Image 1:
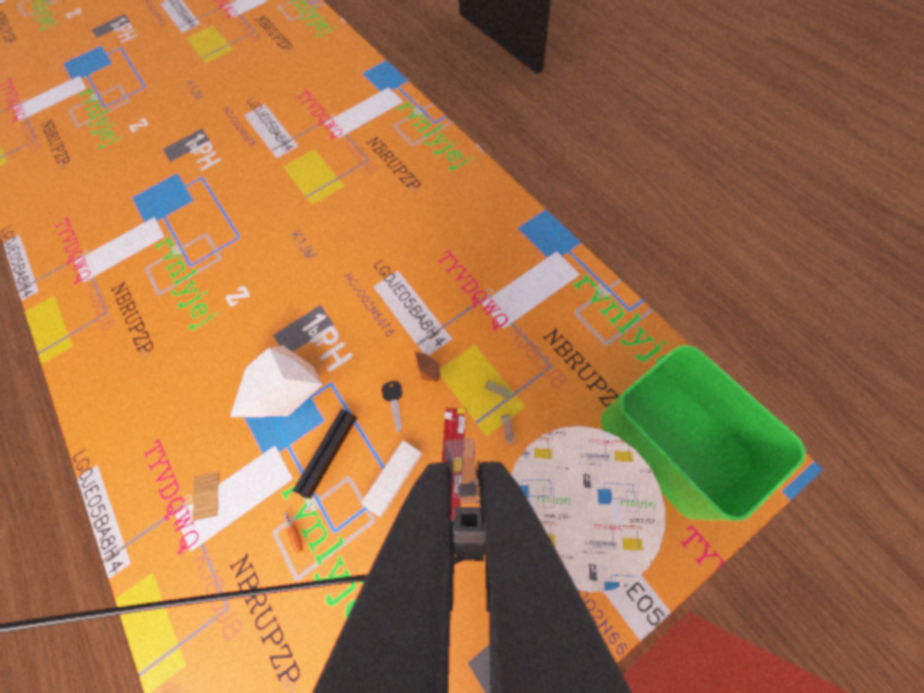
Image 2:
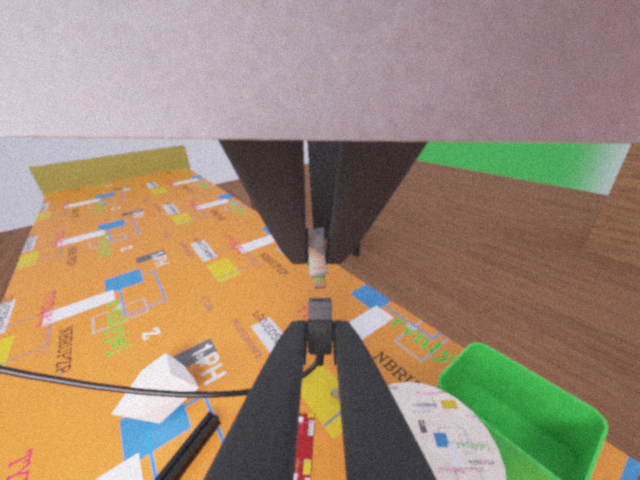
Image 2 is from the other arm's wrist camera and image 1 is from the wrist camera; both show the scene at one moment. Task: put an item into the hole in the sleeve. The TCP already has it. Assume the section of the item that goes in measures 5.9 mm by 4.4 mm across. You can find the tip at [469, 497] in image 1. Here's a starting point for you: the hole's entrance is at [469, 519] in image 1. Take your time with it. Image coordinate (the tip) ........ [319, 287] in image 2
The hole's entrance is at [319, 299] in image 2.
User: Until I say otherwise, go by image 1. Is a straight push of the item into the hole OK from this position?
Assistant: No. Swing the item's back end 5° right, pivoting on its tip. Turn it 4° clockwise, as seen from its back end. Shift the item 6 mm closer to the camera. Then guide it straight in.
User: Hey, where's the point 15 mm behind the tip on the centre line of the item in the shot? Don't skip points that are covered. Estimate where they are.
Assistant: [464, 473]
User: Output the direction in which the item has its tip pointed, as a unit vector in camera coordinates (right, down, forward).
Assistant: [0.11, 0.75, 0.65]
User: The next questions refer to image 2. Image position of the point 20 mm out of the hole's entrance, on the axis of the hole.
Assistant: [319, 255]
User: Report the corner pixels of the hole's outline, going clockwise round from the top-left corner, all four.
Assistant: [313, 298], [326, 298], [326, 300], [313, 300]
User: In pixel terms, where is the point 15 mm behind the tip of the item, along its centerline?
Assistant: [316, 256]
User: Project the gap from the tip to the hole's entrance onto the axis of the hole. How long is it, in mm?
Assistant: 4 mm
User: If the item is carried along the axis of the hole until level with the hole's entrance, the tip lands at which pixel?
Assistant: [319, 296]
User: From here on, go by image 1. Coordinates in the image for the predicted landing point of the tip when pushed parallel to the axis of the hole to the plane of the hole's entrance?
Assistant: [469, 503]
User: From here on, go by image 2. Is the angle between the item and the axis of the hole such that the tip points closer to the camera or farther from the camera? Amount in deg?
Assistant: 0°
